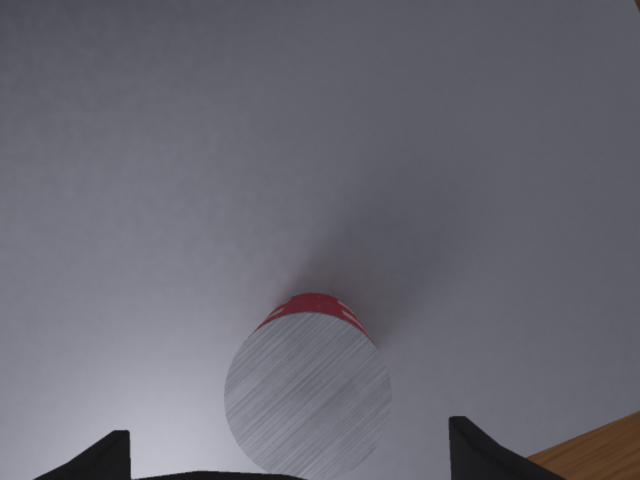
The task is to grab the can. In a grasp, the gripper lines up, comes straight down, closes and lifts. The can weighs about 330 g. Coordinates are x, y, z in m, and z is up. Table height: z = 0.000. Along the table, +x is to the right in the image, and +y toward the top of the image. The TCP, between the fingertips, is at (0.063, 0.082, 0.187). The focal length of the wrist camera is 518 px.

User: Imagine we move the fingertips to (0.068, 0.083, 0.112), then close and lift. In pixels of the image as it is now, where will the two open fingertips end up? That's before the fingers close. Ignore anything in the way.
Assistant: (209, 394) and (416, 385)

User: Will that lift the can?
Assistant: Yes

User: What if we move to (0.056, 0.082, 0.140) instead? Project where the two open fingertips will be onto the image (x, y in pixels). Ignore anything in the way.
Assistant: (159, 417) and (397, 407)

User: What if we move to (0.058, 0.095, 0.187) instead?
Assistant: (112, 422) and (430, 409)

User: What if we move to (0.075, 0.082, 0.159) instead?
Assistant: (200, 435) and (464, 424)

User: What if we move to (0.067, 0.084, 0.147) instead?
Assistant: (185, 419) and (432, 409)

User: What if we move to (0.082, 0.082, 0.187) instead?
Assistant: (202, 472) and (521, 459)

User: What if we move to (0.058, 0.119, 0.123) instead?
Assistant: (179, 308) and (396, 300)
